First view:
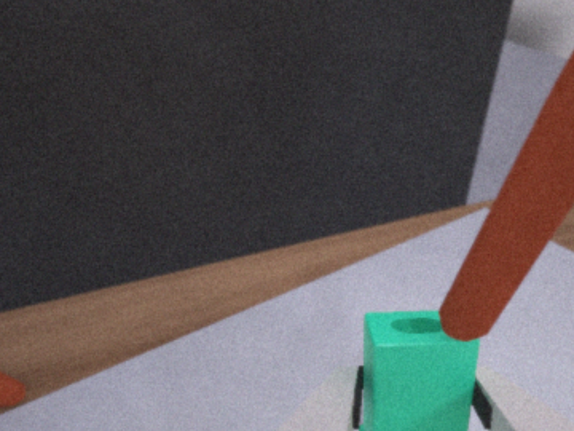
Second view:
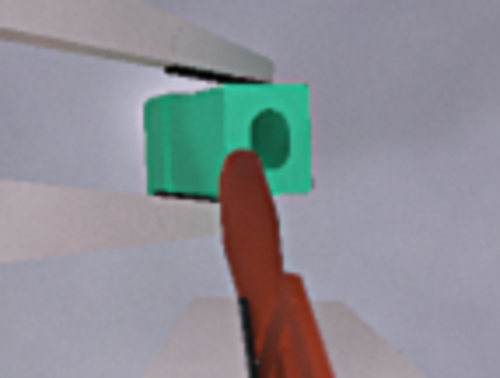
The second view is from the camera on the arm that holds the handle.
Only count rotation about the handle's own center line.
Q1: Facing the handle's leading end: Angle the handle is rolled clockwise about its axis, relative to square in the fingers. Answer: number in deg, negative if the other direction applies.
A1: -13
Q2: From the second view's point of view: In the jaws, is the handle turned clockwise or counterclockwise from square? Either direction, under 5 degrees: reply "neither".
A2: clockwise
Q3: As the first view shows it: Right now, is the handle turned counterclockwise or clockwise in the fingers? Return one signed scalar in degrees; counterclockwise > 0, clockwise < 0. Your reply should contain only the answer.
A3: -13
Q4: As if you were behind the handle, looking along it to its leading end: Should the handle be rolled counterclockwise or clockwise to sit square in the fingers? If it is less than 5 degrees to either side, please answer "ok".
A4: counterclockwise
